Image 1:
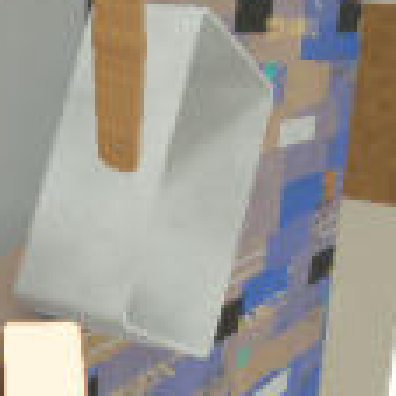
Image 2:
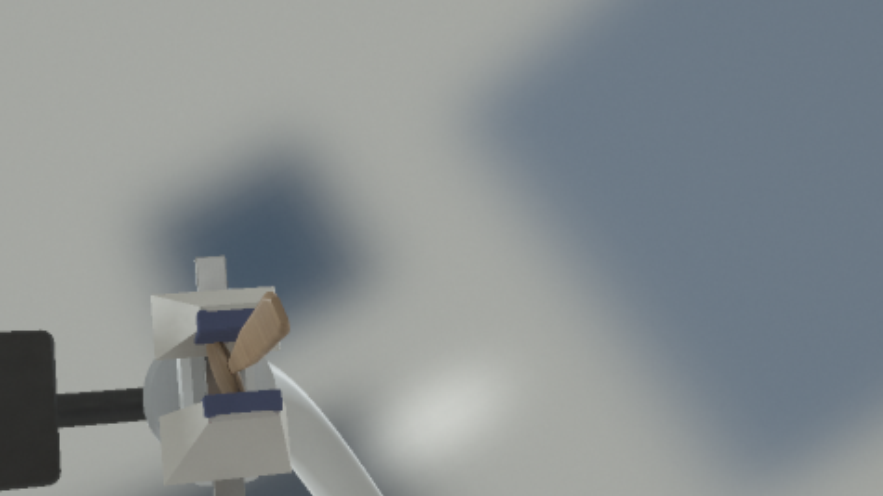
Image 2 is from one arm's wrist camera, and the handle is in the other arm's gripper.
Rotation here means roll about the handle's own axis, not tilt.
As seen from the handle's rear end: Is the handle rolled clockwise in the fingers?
yes

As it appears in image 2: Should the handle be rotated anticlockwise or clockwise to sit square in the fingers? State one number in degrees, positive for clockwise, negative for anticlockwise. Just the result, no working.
18
